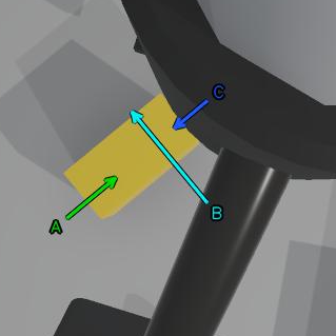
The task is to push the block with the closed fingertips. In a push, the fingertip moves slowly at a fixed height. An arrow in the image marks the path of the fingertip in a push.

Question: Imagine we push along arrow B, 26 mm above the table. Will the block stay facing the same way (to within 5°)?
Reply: No.
